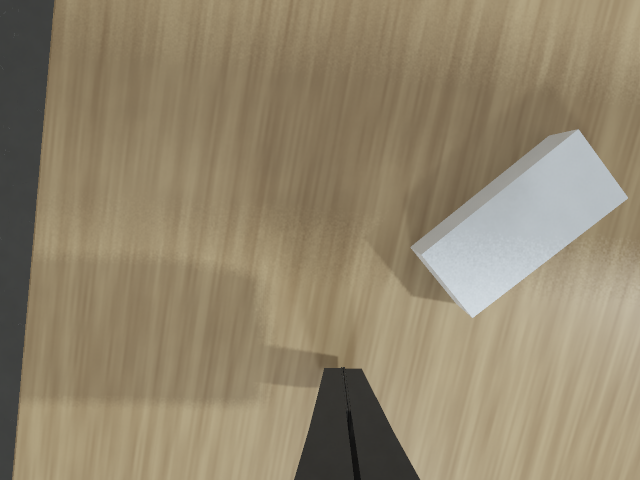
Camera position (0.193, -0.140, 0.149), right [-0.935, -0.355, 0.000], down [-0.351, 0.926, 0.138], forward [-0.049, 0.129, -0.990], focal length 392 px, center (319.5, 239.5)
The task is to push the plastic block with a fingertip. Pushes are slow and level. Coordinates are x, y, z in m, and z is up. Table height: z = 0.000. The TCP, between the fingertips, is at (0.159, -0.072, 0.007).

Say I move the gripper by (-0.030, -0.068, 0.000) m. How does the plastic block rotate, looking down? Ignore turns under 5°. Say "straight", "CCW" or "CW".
straight

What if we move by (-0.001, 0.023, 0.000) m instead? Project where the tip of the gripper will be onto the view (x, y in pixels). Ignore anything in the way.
(324, 436)

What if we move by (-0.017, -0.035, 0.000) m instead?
(417, 316)
